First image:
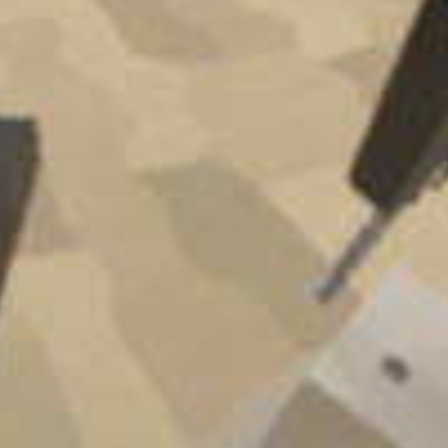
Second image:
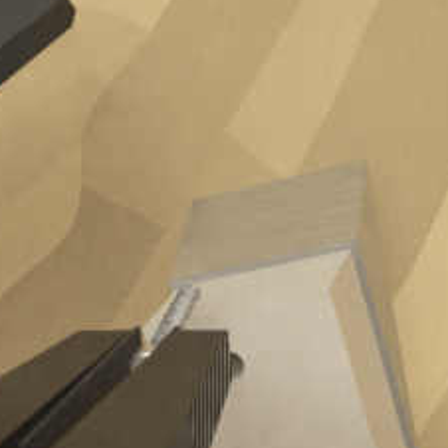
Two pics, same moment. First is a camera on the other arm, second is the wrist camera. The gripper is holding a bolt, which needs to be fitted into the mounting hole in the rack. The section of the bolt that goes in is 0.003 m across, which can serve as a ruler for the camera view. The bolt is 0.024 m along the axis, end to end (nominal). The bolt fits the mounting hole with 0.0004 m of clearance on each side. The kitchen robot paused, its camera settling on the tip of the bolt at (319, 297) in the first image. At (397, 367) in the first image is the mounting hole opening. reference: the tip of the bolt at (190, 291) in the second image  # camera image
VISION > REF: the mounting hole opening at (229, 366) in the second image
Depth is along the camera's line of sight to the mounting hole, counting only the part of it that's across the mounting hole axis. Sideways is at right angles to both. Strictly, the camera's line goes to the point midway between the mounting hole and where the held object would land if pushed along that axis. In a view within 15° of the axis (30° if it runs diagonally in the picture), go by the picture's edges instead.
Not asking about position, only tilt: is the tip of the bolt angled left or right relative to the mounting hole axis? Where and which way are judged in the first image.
Left
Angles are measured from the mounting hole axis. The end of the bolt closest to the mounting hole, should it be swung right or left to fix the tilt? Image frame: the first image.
It should be swung right.
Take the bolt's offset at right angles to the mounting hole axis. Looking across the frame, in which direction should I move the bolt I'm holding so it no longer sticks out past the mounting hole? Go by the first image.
To the right.
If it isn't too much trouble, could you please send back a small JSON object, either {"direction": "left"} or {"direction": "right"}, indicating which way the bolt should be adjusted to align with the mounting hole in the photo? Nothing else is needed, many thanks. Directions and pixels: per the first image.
{"direction": "right"}
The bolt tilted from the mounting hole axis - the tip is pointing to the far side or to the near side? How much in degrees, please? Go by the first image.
Near side, 3 deg
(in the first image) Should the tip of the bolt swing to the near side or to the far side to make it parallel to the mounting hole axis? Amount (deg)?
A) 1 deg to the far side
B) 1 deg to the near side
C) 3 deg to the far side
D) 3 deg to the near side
C
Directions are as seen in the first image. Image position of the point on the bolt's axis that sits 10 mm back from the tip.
(362, 241)
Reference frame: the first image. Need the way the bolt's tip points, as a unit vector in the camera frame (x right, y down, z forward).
[-0.47, 0.71, 0.53]
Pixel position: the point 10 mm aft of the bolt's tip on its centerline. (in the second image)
(174, 322)
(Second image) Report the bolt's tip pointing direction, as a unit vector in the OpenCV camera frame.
[0.01, -0.38, 0.92]
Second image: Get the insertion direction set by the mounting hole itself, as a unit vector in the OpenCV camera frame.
[0.08, -0.32, 0.94]
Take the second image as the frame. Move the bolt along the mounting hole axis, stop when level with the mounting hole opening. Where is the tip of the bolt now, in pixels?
(195, 285)
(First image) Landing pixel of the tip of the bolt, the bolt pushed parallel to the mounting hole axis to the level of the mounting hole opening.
(310, 311)
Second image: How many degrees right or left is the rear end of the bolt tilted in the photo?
4° right.
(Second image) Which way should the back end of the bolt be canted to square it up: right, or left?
It should be canted left.
